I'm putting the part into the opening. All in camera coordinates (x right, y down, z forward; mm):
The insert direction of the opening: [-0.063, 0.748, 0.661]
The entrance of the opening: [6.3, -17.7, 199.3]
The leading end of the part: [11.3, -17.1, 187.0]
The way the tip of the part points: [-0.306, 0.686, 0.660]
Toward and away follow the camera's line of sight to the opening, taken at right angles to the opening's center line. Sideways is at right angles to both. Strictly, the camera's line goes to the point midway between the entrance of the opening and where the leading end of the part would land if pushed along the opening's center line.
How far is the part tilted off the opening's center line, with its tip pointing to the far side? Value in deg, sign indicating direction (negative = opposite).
1

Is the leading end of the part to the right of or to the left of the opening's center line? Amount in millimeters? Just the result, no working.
5 mm right

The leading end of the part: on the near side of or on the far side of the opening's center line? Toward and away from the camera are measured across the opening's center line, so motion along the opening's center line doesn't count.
Near side

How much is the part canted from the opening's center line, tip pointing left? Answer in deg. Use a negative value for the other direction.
14
